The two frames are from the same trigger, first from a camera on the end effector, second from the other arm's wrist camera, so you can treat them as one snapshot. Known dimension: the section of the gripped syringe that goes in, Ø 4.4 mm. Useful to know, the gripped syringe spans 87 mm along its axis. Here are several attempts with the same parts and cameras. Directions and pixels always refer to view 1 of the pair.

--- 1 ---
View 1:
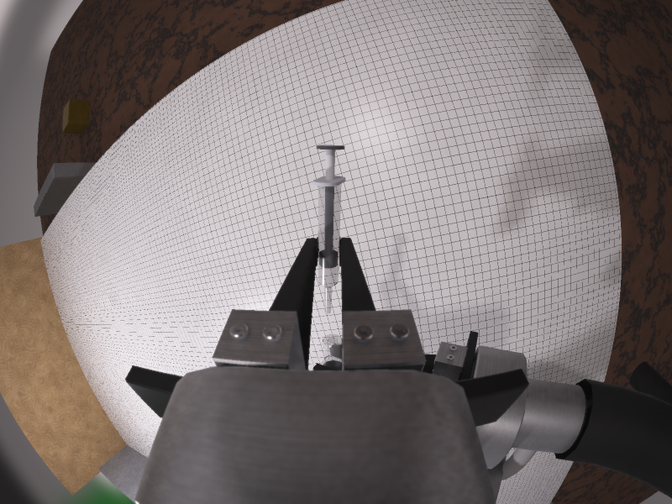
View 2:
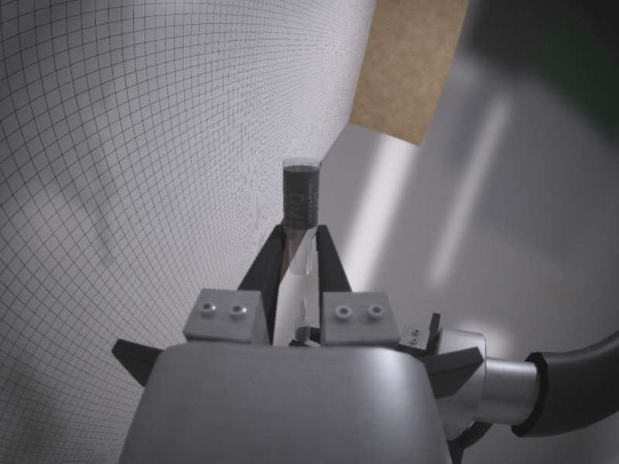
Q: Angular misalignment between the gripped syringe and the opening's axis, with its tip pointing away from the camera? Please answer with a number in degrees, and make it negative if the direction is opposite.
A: 0
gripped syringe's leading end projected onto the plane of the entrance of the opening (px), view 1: [329, 340]
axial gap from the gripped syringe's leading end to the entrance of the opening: 22.2 mm

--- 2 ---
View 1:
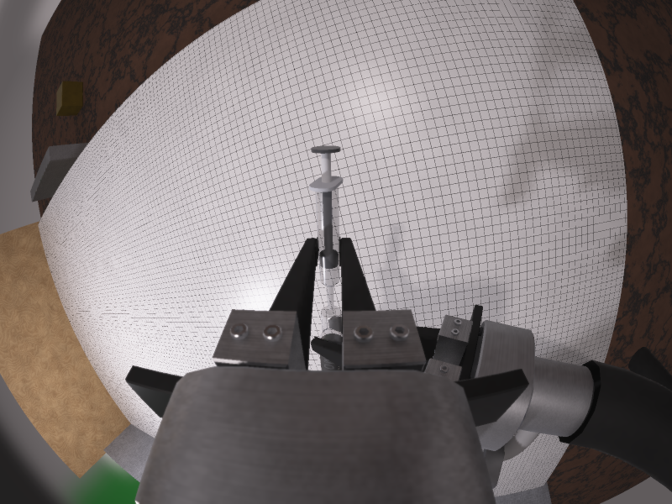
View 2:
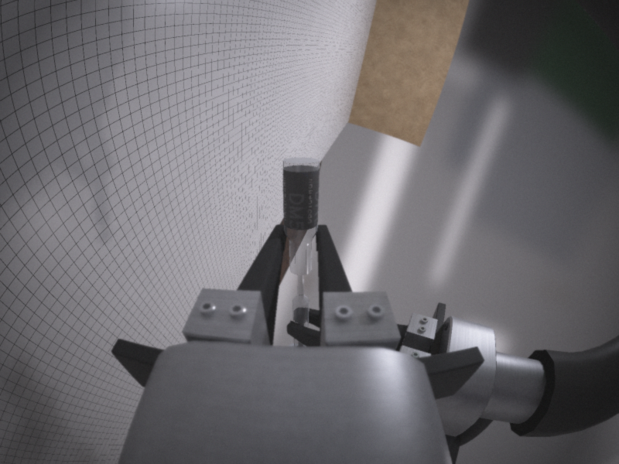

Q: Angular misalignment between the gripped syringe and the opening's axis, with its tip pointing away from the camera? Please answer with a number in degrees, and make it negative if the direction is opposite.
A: 0
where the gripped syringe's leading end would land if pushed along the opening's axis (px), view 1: [330, 311]
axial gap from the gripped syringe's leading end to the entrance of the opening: 2.9 mm

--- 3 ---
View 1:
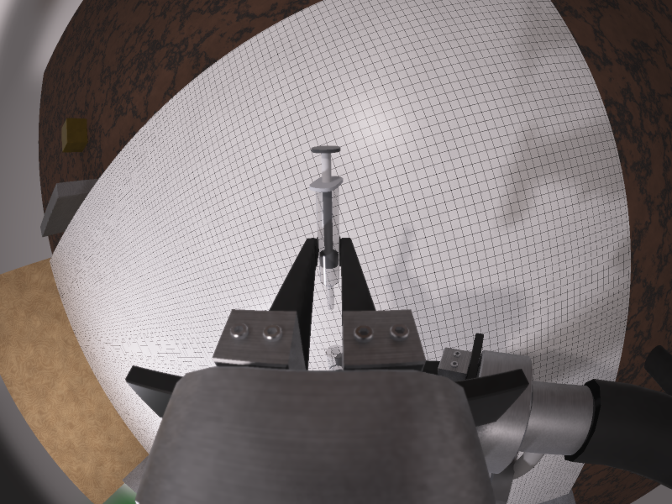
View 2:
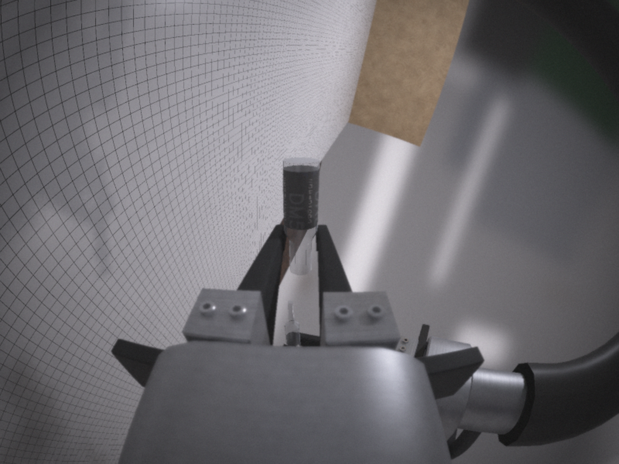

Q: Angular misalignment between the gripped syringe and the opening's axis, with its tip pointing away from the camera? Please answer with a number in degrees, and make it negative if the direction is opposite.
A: 5
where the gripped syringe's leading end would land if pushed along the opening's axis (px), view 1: [335, 342]
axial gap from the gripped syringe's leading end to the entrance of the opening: 27.9 mm

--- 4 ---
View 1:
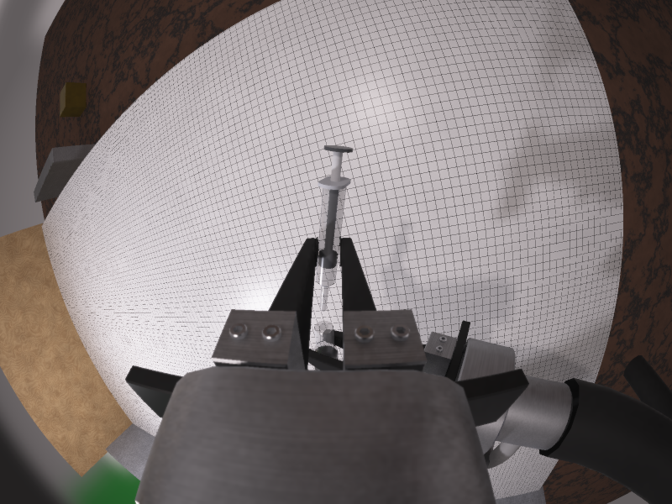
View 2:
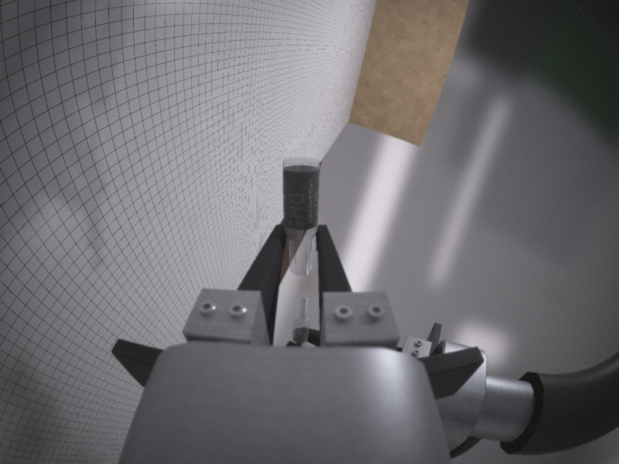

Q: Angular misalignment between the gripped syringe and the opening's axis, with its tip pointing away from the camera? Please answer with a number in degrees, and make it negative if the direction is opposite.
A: -2
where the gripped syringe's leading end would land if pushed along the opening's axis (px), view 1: [324, 330]
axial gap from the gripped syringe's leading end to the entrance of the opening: 17.9 mm
